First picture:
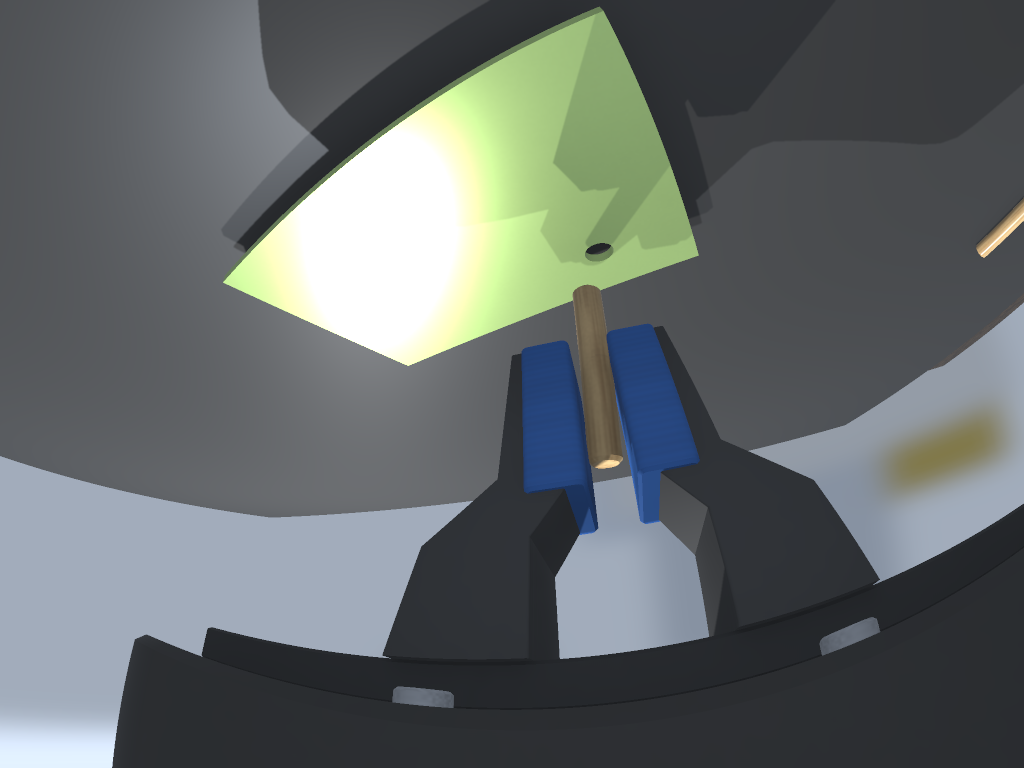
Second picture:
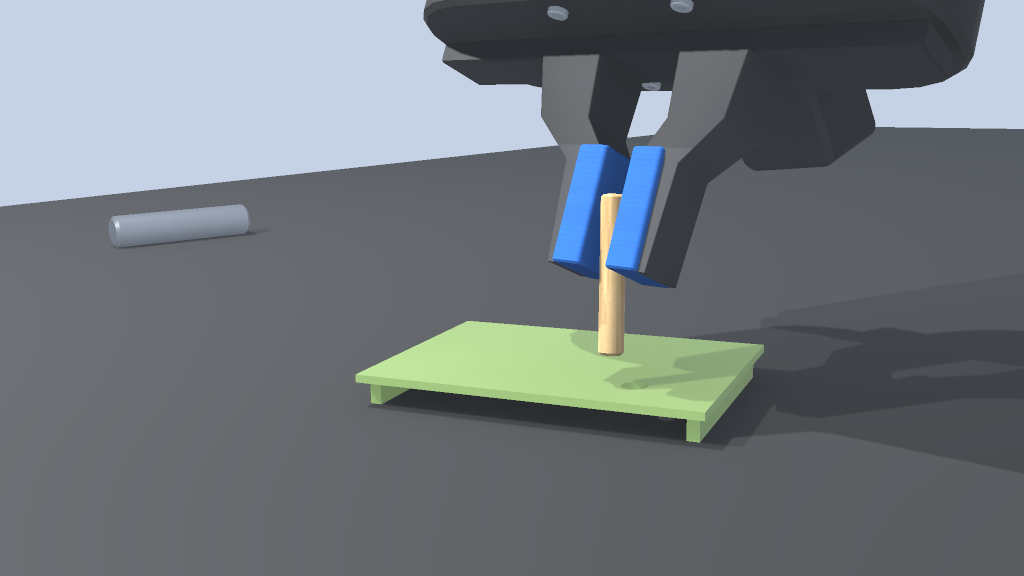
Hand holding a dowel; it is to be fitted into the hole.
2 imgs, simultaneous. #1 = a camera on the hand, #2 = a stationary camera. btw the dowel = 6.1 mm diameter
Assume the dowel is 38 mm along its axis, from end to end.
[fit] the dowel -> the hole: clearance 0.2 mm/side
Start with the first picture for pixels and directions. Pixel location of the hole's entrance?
(599, 252)
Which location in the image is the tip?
(586, 292)
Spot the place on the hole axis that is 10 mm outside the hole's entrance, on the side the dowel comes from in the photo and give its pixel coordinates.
(609, 290)
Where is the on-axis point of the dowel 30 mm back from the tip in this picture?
(601, 422)
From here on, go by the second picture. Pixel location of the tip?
(610, 355)
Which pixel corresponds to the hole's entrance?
(634, 385)
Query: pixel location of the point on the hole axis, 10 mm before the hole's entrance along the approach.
(634, 344)
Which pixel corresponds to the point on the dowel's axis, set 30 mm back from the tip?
(613, 227)
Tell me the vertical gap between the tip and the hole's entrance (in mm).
7.4 mm
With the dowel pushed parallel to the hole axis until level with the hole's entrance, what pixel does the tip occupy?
(611, 385)
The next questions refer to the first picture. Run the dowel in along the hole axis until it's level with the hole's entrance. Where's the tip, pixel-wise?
(580, 264)
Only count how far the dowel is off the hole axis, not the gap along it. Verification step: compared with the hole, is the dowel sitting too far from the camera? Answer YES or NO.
YES
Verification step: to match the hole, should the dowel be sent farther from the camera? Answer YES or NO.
NO
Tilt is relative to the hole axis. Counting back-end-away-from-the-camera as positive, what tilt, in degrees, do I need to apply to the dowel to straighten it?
8 degrees
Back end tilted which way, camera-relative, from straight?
Toward the camera.
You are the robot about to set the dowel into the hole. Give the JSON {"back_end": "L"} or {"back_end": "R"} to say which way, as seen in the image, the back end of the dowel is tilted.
{"back_end": "L"}
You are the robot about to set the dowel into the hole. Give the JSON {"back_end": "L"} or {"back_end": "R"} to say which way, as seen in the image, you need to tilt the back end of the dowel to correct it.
{"back_end": "R"}
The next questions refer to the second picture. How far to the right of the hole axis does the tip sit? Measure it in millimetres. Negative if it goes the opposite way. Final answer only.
-5.5
